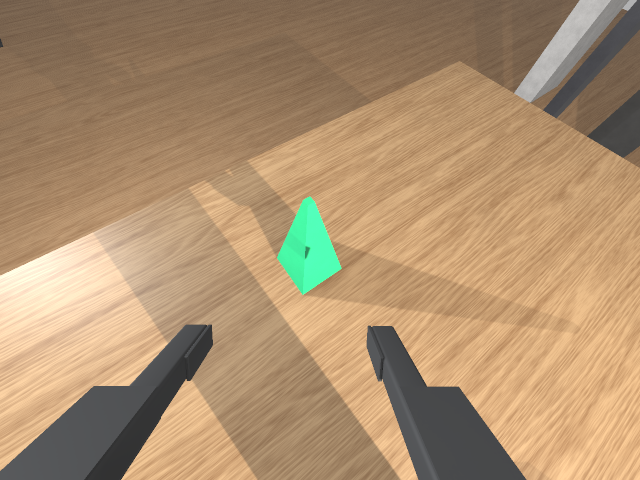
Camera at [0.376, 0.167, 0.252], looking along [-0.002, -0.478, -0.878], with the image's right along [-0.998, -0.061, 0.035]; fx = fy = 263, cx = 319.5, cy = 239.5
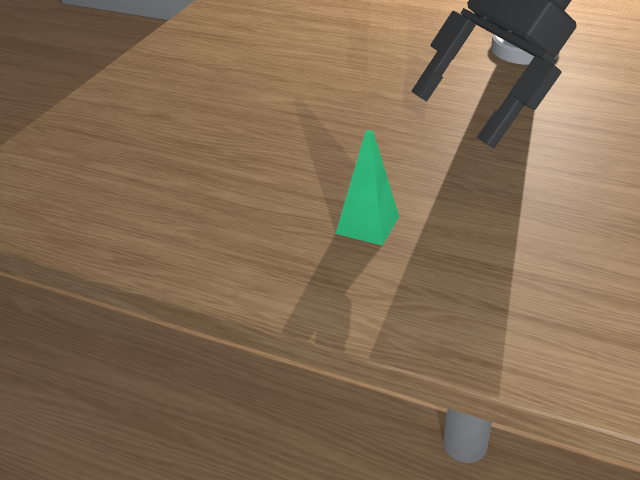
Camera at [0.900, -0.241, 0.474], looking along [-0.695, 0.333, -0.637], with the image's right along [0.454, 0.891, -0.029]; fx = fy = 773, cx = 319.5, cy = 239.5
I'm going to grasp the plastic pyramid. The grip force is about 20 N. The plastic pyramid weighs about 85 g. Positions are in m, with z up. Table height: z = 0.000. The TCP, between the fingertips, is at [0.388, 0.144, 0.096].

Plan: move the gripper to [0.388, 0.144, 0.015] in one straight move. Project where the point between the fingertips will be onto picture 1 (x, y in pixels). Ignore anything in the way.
[296, 350]

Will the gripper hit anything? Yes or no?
No
